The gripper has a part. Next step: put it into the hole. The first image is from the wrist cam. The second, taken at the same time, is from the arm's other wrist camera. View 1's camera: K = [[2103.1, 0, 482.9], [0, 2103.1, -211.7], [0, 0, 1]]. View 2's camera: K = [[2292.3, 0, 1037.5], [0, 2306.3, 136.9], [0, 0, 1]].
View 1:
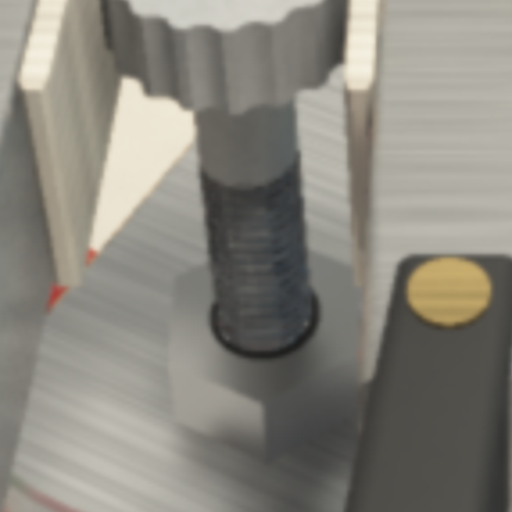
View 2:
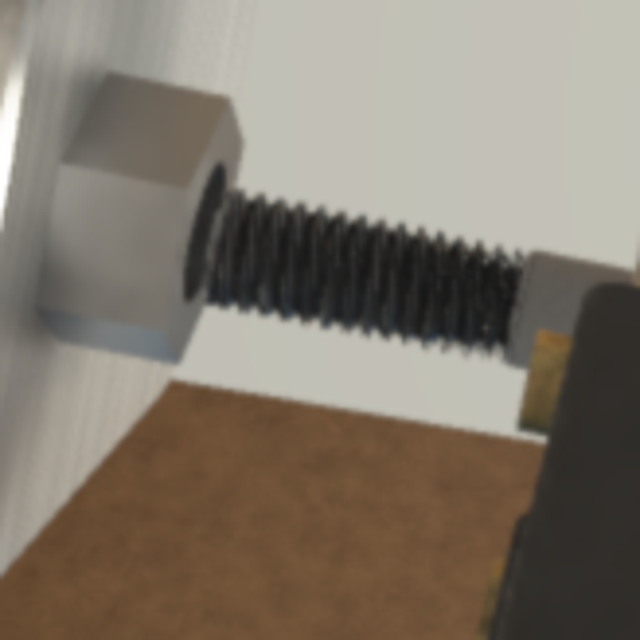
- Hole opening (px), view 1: (265, 314)

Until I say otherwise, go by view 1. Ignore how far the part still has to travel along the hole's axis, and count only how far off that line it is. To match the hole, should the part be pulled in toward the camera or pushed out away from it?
Pushed out

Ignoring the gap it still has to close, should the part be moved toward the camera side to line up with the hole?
No
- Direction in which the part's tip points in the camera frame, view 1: [0.00, 0.81, 0.59]
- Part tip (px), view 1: (264, 315)
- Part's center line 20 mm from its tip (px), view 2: (531, 309)
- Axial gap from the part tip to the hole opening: 0.1 cm
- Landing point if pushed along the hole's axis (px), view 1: (264, 324)
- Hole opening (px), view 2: (204, 232)
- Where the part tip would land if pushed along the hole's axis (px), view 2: (200, 242)
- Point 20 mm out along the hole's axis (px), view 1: (249, 145)
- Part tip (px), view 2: (218, 246)
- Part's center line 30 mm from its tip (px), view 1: (239, 48)
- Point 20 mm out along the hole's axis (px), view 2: (516, 296)
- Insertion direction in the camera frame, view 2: [-0.96, -0.21, -0.16]
